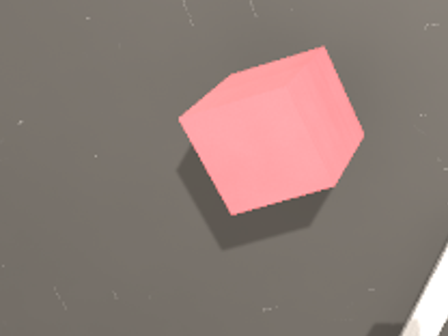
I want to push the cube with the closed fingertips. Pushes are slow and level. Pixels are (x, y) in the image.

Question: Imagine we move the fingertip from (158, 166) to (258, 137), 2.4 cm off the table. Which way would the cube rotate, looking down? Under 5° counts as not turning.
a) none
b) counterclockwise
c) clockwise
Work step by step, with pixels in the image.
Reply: In the image, it goes mostly right.
The center of mass is at (279, 127). Projected to the push's height, it's at (276, 131).
The push's line passes through the center of mass.
Pushing right, through the center of mass, slides it with almost no turn.
Answer: a
